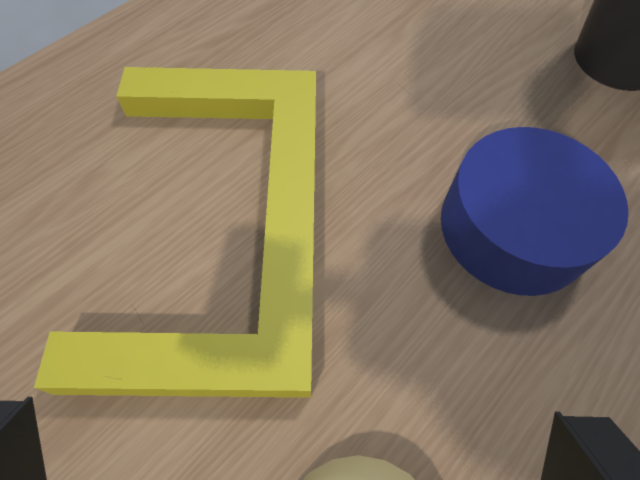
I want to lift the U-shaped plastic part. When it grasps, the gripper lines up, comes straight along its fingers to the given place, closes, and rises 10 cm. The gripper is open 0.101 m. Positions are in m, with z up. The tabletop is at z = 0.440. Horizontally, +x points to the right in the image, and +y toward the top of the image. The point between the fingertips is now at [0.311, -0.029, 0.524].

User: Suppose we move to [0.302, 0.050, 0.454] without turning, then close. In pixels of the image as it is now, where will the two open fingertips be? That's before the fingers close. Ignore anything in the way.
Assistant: [157, 244] and [404, 251]

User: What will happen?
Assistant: It's held firmly, and lifts cleanly.

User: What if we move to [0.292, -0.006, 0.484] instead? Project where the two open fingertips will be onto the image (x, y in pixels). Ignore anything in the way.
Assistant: [65, 367] and [405, 377]

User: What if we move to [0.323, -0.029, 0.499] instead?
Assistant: [139, 450] and [548, 461]
